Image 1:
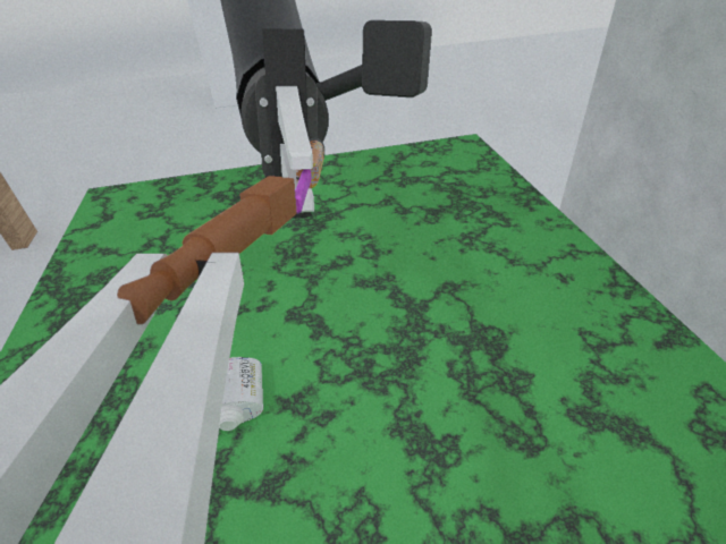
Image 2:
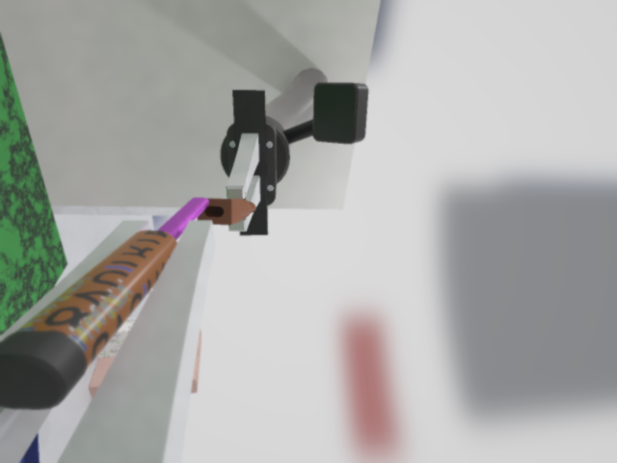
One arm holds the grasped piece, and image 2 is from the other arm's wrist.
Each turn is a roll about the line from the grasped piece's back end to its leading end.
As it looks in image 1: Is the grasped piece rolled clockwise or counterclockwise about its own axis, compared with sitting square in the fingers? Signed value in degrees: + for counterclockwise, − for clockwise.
0
